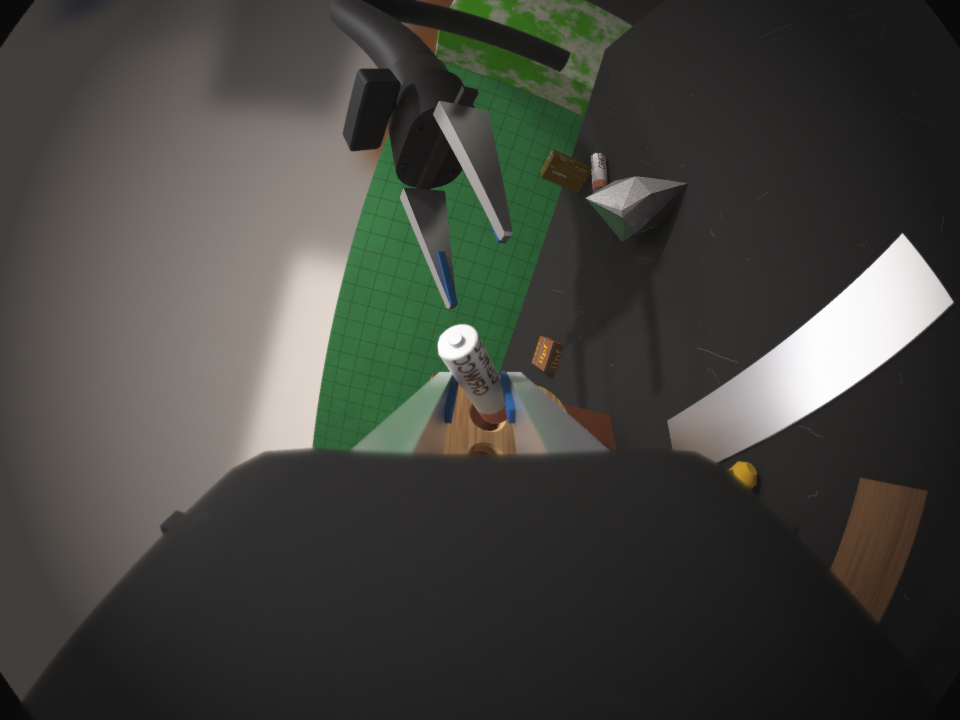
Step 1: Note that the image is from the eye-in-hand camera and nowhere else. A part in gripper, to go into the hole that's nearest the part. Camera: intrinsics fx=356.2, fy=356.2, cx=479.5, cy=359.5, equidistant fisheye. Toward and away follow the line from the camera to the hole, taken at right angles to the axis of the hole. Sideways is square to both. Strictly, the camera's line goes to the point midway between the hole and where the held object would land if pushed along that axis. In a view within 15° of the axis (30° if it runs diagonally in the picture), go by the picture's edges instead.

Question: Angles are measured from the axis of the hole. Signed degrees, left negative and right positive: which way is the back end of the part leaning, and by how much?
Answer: -28°
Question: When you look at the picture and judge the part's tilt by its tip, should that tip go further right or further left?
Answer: The tip should go further left.
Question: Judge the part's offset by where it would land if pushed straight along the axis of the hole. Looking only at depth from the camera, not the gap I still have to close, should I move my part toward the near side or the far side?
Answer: Toward the far side.
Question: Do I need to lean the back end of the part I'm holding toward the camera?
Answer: No.
